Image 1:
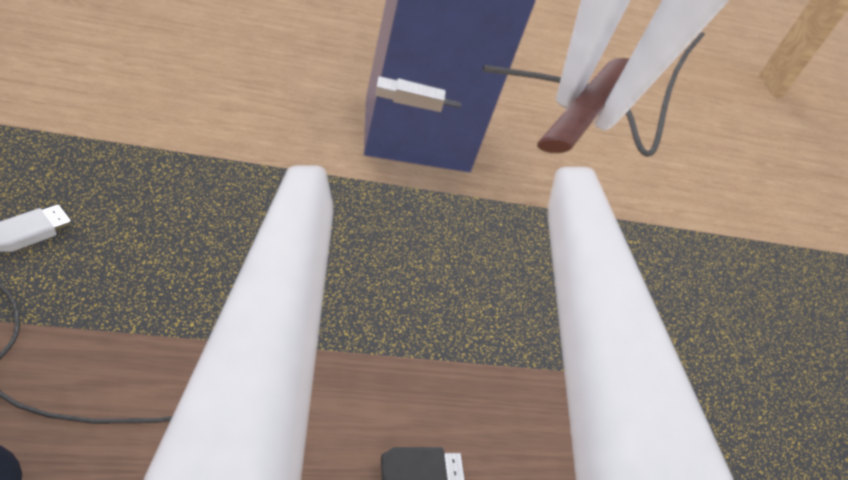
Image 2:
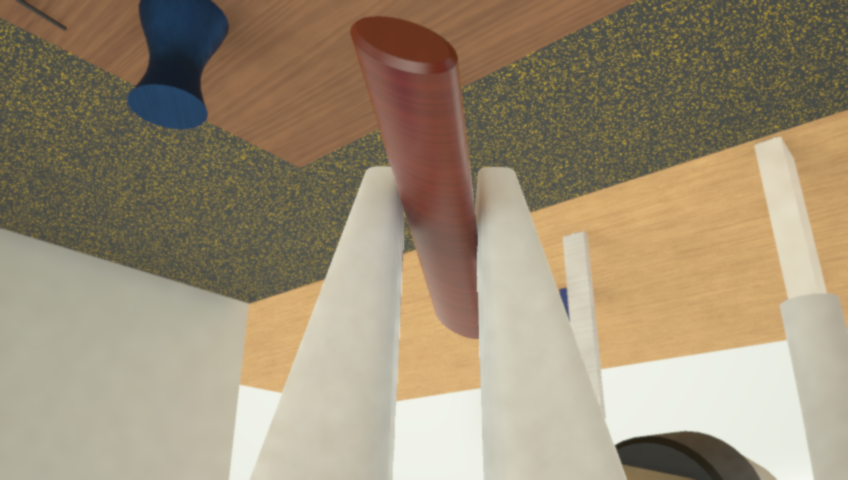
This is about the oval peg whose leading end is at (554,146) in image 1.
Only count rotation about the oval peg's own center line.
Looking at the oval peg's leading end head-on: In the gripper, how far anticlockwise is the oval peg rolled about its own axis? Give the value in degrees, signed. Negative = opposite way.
31.2
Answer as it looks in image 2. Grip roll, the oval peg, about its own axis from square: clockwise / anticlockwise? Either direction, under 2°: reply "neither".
Clockwise
